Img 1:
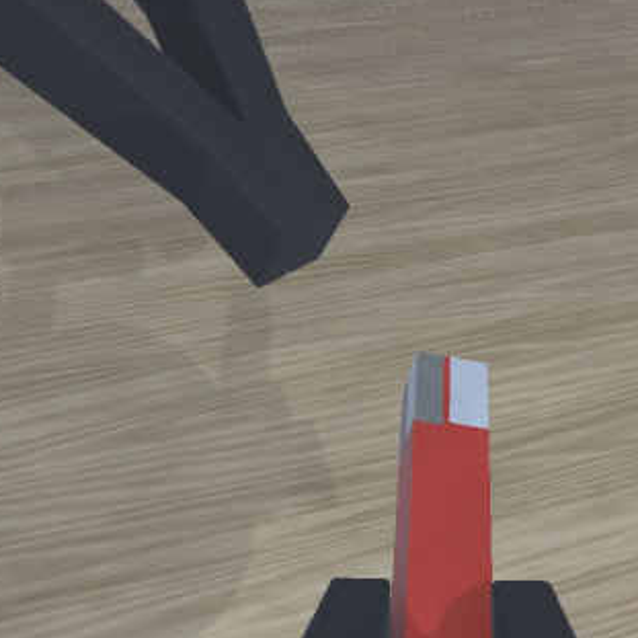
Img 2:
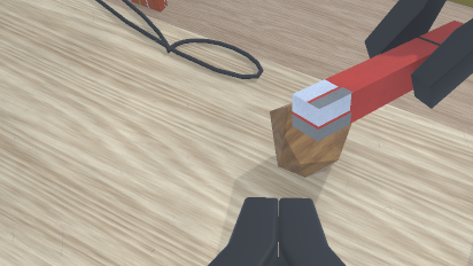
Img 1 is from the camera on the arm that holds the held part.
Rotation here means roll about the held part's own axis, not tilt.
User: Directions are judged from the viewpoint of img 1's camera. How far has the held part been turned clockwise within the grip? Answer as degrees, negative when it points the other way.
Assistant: 13

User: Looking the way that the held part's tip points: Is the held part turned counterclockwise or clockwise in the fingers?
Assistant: clockwise
